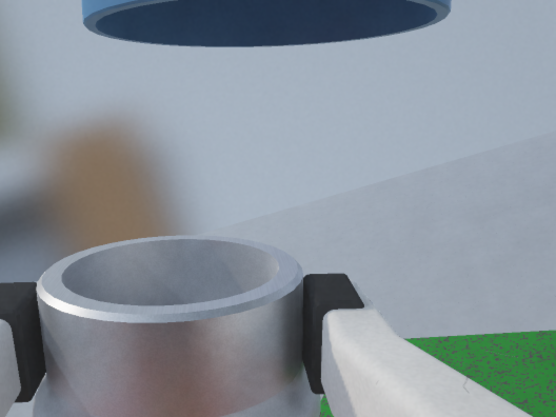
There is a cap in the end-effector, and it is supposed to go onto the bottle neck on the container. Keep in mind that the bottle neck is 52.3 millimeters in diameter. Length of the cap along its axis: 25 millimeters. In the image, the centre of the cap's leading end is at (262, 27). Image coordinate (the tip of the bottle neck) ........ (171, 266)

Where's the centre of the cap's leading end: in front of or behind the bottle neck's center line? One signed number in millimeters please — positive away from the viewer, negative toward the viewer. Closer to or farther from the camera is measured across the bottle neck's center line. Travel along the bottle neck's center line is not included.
-11
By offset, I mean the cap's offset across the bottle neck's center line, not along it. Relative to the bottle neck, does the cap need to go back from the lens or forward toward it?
Back from the lens, 11 mm.
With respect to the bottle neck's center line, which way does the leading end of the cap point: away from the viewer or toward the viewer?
Toward
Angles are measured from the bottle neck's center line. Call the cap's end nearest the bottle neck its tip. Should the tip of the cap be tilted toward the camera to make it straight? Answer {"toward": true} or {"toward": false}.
{"toward": false}
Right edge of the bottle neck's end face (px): (296, 262)
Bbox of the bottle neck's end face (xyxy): [42, 235, 297, 314]
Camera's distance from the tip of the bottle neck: 11.6 cm
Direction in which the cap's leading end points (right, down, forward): [0.02, 0.97, 0.23]
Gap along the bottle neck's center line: 43 mm
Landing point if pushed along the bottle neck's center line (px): (264, 282)
